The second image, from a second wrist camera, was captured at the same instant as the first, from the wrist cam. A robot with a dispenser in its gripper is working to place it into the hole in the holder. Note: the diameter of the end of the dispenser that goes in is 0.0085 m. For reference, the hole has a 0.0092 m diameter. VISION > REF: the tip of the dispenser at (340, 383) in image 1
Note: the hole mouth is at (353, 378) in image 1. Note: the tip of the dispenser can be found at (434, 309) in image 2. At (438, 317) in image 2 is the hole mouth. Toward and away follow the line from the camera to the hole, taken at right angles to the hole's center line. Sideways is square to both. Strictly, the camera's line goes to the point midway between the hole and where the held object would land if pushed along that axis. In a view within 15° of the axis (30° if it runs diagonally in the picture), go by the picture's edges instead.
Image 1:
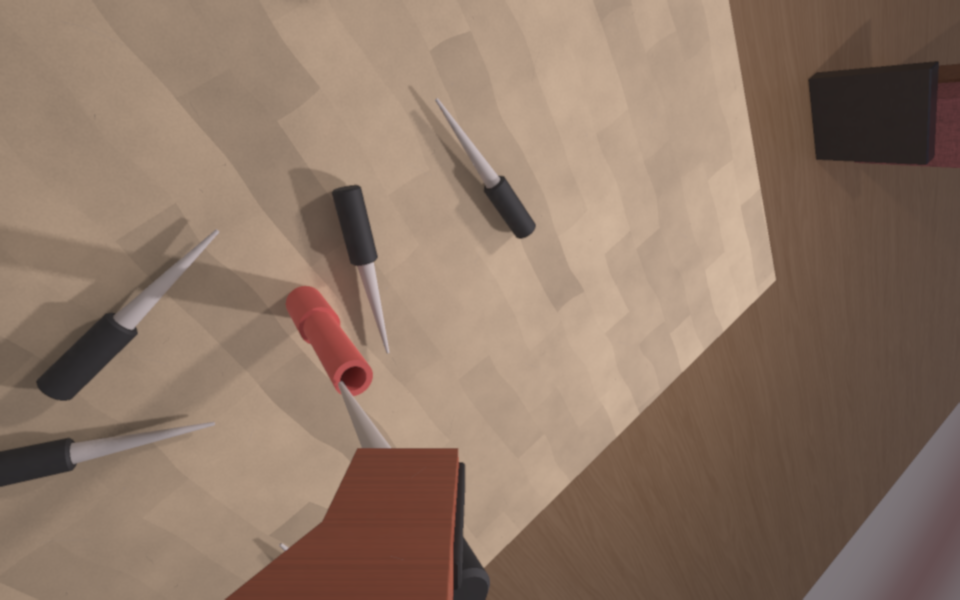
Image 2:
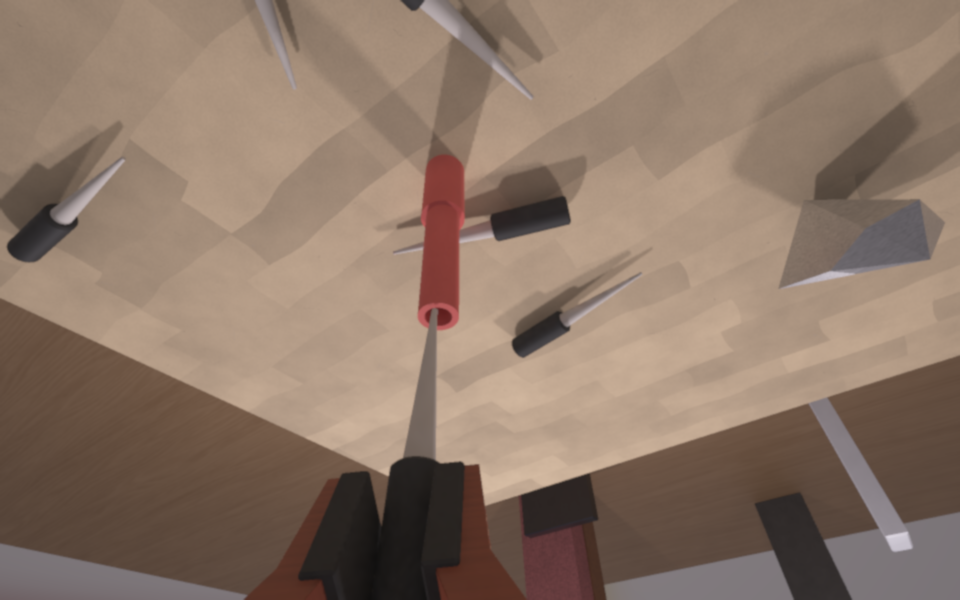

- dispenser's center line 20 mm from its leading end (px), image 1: (357, 414)
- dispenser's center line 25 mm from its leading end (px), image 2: (428, 374)
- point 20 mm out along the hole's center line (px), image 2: (436, 366)
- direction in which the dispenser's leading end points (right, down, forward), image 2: [0.01, -0.73, 0.69]
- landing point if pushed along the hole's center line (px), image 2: (434, 307)
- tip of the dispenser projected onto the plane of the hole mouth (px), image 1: (339, 382)

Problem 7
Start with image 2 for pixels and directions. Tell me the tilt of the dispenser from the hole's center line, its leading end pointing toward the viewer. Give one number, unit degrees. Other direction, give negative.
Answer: 1

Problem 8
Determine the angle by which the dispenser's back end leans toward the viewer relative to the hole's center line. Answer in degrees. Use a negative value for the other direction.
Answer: -1

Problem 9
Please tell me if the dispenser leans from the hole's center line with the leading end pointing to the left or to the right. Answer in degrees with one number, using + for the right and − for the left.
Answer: 2

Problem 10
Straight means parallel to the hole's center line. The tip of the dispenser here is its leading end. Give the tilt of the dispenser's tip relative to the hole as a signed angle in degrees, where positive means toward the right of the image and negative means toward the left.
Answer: +2°

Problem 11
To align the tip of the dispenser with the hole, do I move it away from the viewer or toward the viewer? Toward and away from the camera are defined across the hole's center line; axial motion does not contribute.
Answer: away

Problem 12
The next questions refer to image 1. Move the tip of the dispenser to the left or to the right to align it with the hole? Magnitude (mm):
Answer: 5 mm right

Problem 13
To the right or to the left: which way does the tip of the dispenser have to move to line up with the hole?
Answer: right
